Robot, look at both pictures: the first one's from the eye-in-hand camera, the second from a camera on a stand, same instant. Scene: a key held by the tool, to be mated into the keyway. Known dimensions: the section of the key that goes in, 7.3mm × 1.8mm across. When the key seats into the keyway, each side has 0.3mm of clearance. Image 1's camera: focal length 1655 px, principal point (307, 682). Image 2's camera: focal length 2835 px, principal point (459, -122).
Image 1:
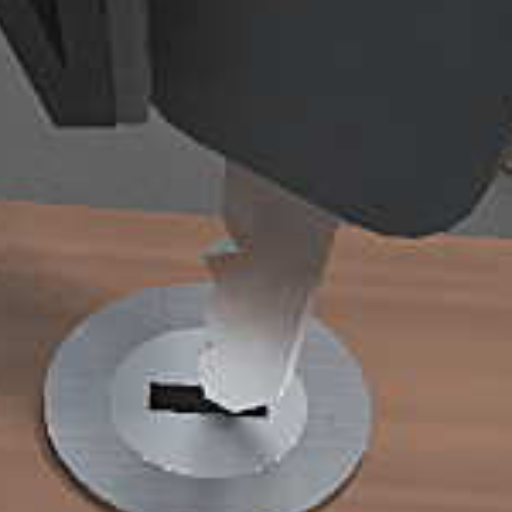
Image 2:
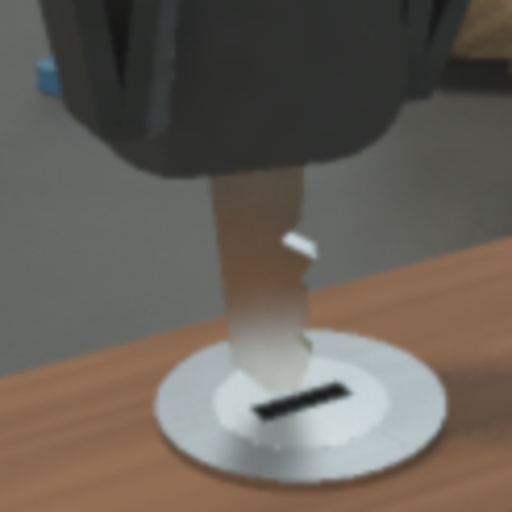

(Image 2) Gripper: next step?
Tilt the key's rear end 6° right and 3° to the far side, pivoting on its lower end. Twist it 27° counterclockwise, as seen from its rear end. Move the key 1.3 mm right. Then slide it straight in.
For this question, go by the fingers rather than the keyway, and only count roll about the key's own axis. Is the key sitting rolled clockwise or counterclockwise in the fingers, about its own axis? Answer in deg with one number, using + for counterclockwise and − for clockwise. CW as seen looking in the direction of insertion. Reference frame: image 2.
-27
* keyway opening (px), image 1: (208, 400)
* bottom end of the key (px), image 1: (226, 396)
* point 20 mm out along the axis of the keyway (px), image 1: (225, 164)
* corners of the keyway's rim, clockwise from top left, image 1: (150, 383), (268, 391), (268, 418), (148, 410)
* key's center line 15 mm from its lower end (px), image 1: (269, 228)
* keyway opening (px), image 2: (301, 401)
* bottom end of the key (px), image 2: (283, 385)
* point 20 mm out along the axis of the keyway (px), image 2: (303, 165)
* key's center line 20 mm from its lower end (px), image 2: (257, 155)
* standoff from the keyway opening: 1.4 mm
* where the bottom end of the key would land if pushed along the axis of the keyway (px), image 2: (283, 401)
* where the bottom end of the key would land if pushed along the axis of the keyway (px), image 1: (225, 410)
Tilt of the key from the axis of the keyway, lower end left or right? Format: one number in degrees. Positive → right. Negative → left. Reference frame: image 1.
-7
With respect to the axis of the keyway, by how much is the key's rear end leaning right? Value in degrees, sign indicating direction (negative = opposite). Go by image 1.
7
